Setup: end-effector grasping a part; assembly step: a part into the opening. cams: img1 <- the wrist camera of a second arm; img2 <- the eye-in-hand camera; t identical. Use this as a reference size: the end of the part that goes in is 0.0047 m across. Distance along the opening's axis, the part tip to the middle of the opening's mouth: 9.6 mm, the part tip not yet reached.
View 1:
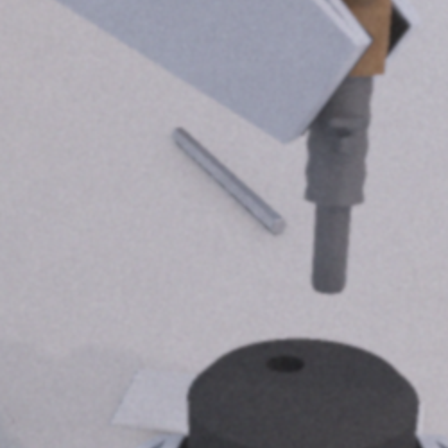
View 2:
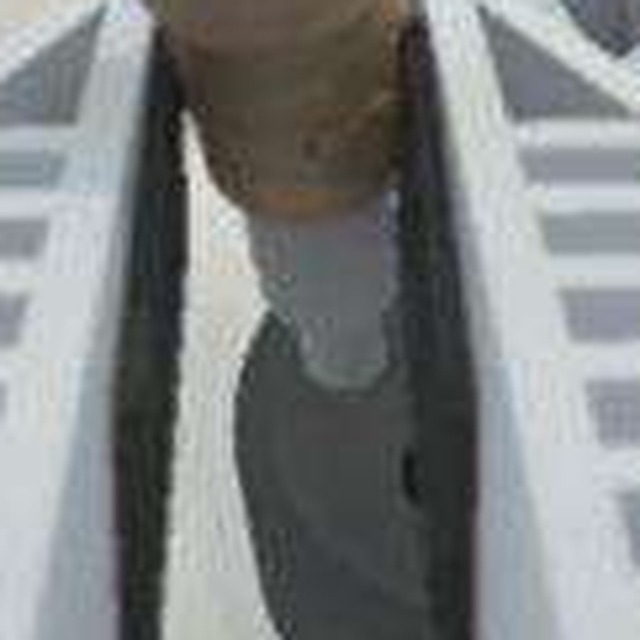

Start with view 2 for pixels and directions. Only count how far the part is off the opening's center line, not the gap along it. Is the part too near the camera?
No
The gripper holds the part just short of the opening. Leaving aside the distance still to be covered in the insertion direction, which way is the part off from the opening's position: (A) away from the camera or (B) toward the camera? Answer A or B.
A
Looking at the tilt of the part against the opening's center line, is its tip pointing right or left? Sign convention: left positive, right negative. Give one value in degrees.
-2
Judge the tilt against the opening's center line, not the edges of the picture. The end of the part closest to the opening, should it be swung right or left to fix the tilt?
It should be swung left.
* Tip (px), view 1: (328, 289)
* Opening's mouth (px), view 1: (285, 363)
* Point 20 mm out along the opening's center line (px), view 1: (288, 218)
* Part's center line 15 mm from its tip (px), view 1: (335, 175)
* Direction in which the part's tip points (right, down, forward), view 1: [-0.05, 0.88, 0.47]
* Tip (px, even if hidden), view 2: (346, 356)
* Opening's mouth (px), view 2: (442, 471)
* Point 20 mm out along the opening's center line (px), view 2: (439, 336)
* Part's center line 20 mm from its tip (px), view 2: (315, 201)
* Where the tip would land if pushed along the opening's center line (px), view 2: (352, 420)
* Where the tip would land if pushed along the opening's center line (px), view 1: (324, 355)
